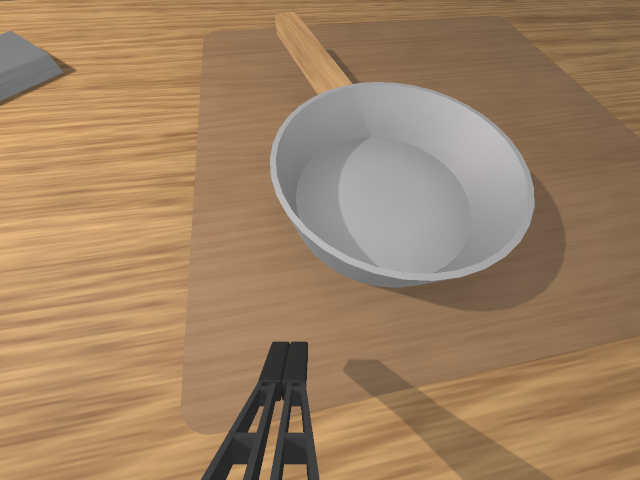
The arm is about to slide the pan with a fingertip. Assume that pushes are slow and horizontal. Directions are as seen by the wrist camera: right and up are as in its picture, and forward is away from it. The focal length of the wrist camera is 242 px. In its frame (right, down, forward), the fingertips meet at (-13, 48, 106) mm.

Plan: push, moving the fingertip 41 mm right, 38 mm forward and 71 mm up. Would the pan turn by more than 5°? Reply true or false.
false

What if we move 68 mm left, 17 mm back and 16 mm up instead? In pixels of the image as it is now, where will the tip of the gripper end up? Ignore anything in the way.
(97, 327)

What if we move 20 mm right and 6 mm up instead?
(335, 334)
